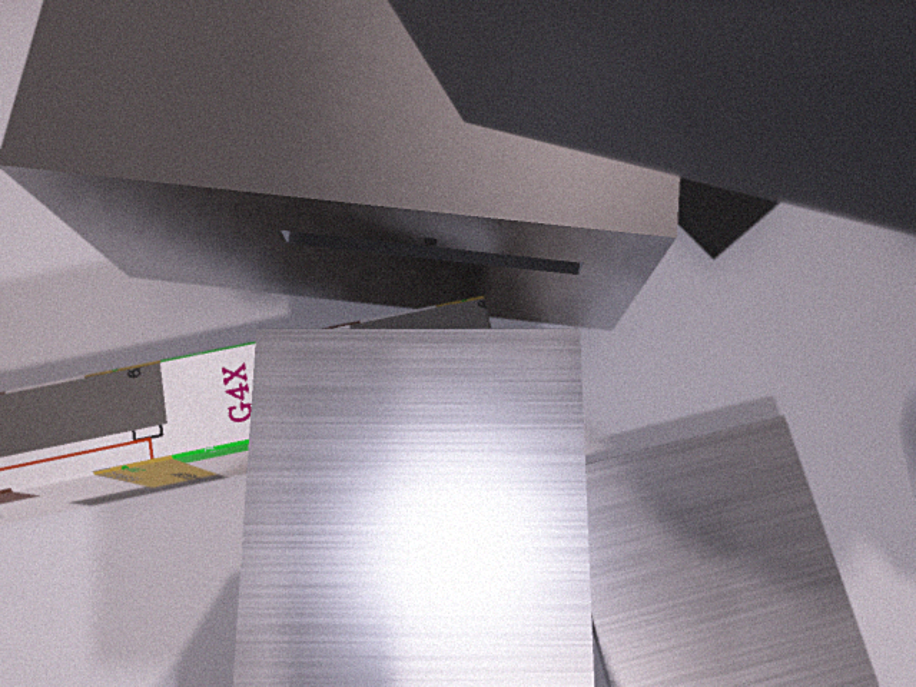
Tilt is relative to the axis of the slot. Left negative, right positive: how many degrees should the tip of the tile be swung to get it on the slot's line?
7°
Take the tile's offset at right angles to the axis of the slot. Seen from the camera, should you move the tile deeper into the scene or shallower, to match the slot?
Deeper
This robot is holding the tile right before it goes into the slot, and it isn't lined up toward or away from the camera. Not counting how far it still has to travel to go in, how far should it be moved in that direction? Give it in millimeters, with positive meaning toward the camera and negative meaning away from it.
-4.9 mm
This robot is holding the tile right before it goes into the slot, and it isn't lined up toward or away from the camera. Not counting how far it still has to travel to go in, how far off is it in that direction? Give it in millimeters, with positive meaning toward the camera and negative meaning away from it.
+4.9 mm
